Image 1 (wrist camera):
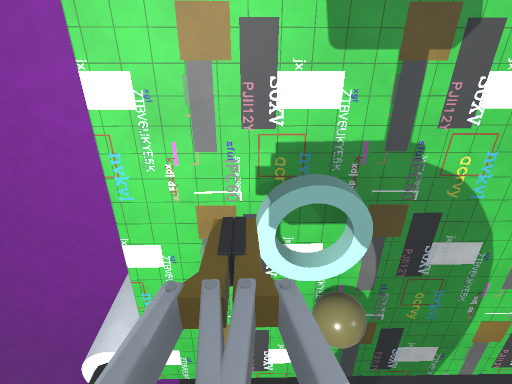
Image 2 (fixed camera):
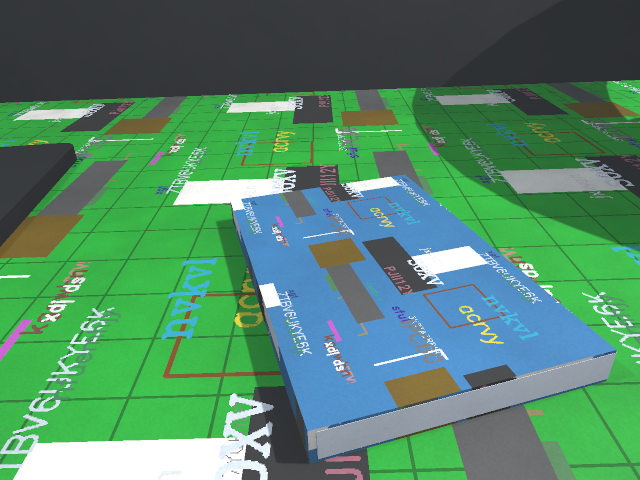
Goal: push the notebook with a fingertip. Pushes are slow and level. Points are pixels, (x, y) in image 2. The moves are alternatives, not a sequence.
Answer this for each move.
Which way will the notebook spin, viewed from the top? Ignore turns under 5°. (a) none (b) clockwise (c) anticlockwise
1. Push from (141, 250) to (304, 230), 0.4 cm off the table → b
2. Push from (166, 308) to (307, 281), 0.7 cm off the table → a
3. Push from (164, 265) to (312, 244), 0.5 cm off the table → b
